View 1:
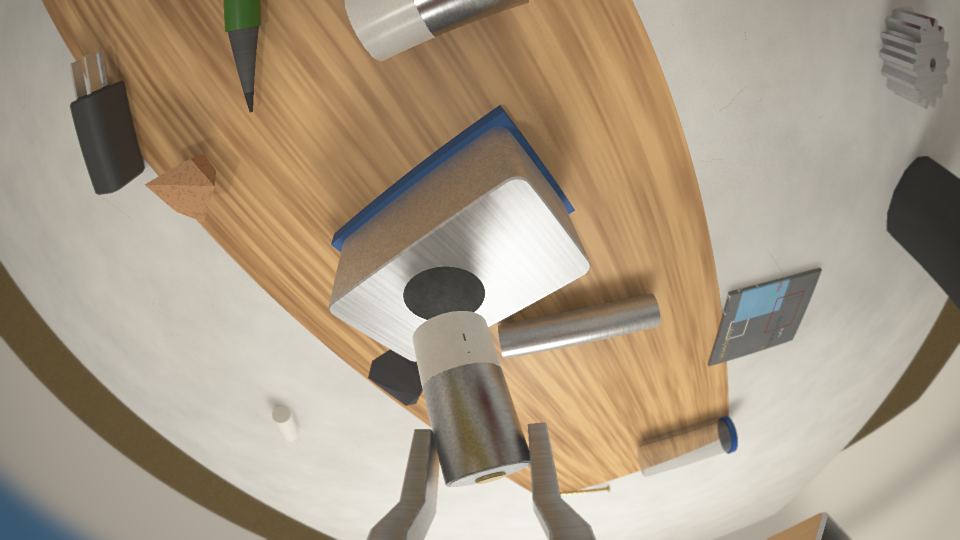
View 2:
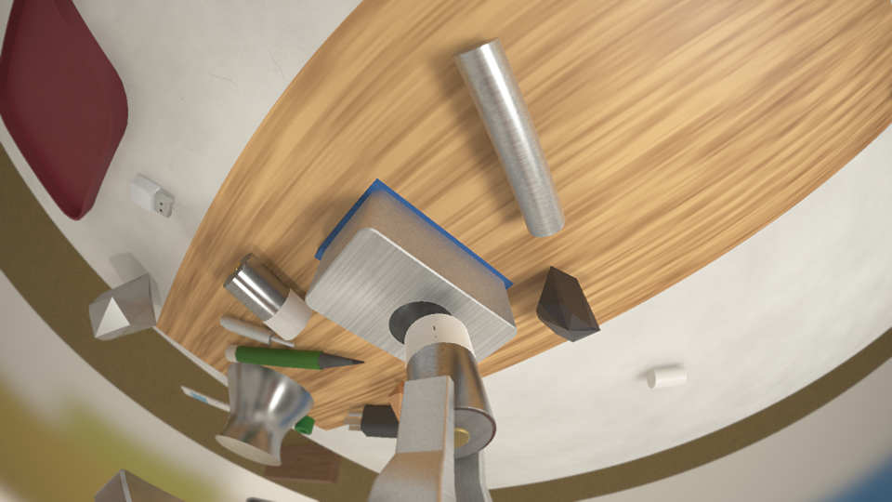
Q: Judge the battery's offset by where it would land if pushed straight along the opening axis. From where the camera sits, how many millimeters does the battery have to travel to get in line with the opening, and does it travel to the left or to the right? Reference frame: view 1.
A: 1 mm, to the left

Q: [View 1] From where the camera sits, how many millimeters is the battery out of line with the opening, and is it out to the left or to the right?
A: 1 mm, to the right

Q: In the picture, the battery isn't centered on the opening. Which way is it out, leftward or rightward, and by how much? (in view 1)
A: Rightward, 1 mm

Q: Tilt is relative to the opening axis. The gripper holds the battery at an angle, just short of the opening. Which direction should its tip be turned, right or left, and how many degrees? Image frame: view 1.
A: Right, 10 degrees

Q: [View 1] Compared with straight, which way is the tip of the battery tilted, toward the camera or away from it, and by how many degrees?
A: Toward the camera, 6°

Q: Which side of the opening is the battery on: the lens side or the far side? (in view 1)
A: the far side
